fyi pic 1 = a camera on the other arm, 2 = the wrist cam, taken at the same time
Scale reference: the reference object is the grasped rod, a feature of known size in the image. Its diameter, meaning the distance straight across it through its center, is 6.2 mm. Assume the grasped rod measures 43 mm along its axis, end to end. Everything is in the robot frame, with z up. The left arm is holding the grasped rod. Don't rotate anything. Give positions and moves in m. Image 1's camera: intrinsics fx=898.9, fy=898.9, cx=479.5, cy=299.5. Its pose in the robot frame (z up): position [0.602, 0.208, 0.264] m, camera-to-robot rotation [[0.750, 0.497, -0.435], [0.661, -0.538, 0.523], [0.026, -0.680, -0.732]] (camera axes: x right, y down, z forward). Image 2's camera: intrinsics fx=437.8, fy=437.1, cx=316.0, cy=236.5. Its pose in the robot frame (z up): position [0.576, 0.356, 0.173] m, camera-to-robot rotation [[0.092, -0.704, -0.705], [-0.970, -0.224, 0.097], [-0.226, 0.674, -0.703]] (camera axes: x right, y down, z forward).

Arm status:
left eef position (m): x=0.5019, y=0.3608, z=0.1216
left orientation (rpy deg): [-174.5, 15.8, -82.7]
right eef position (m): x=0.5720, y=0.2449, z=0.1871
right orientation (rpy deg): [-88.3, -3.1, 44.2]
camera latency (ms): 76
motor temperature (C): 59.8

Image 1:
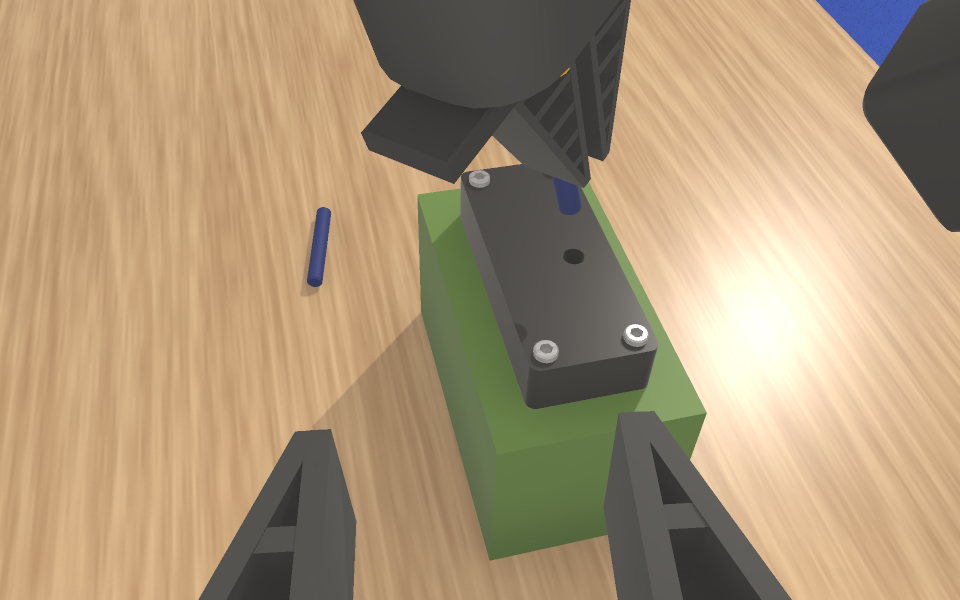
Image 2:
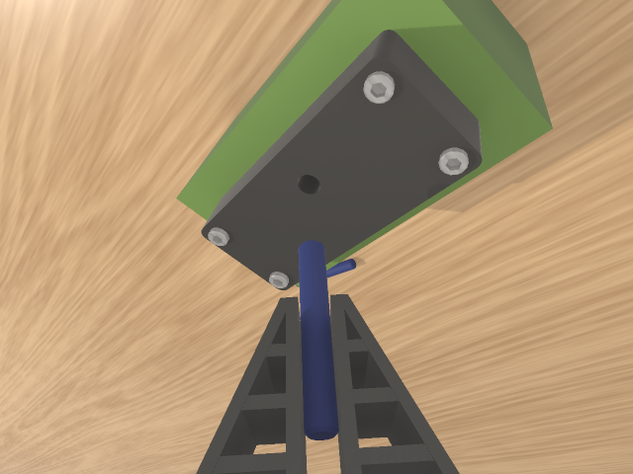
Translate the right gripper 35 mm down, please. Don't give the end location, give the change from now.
x=0.0000, y=0.0000, z=-0.0350
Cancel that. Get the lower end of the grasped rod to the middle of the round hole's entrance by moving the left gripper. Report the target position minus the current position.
x=-0.0007, y=0.0064, z=-0.0237
